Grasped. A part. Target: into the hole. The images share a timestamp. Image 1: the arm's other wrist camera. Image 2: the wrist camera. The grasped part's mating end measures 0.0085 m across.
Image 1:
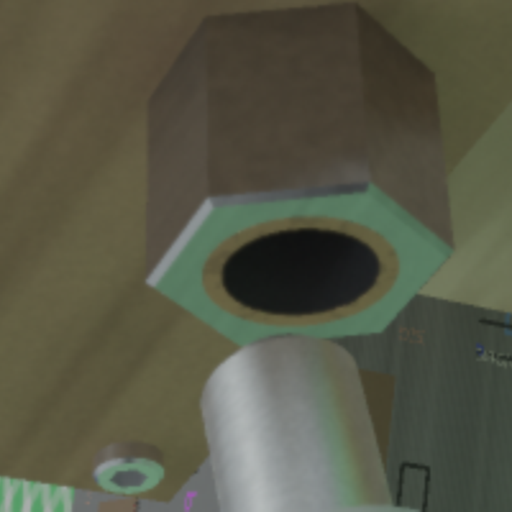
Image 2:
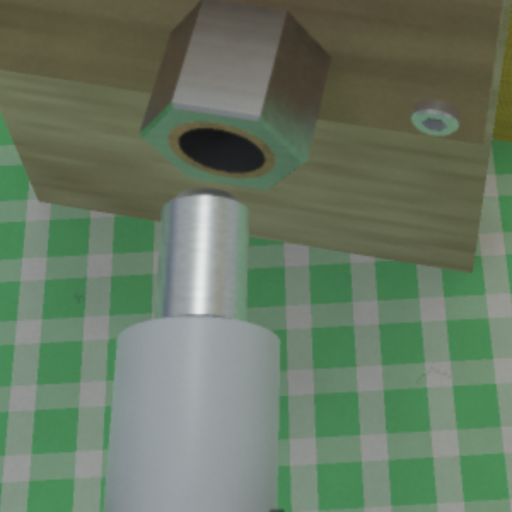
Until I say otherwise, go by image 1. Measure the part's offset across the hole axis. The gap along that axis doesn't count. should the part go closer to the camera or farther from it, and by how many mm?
farther from the camera, 1.1 mm
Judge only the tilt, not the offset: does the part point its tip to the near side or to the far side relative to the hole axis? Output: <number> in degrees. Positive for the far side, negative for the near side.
8
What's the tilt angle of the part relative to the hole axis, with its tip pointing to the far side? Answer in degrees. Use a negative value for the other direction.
8
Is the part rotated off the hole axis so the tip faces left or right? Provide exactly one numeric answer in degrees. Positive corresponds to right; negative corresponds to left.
-8
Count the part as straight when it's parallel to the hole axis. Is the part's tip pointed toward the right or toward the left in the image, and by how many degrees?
Toward the left, 8°
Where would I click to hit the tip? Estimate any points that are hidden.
(276, 370)
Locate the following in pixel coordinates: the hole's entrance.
(301, 272)
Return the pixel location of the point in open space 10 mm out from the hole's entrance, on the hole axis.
(309, 436)
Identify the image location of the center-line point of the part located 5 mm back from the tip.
(293, 448)
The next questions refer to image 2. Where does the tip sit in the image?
(206, 200)
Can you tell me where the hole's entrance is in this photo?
(221, 150)
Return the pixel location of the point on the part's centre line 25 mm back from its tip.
(193, 465)
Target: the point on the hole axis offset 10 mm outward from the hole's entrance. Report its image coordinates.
(197, 240)
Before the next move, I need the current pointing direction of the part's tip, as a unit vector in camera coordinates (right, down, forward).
[-0.01, -0.86, 0.52]
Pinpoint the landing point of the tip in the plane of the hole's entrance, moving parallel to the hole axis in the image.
(222, 141)
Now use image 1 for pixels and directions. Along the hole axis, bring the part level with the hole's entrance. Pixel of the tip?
(271, 264)
